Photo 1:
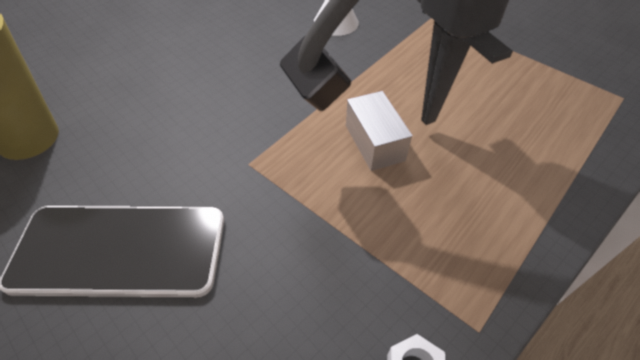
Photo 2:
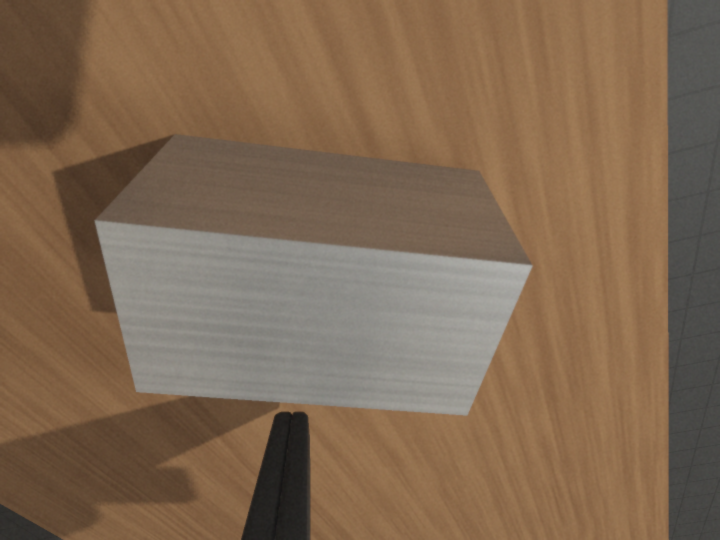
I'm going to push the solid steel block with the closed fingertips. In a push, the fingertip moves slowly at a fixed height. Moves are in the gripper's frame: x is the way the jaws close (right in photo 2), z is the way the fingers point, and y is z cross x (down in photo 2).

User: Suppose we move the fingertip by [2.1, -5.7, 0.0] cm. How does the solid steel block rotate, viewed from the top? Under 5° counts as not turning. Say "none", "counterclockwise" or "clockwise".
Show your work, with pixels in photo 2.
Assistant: The push goes from [293, 423] to [386, 227].
In photo 2, it goes mostly up.
The center of mass is at [319, 273]. Projected to the push's height, it's at [320, 263].
The push's line passes right of the center of mass.
Pushing up, right of the center of mass, turns it counterclockwise.
Answer: counterclockwise

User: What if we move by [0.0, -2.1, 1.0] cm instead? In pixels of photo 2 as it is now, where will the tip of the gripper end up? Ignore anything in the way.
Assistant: [291, 333]
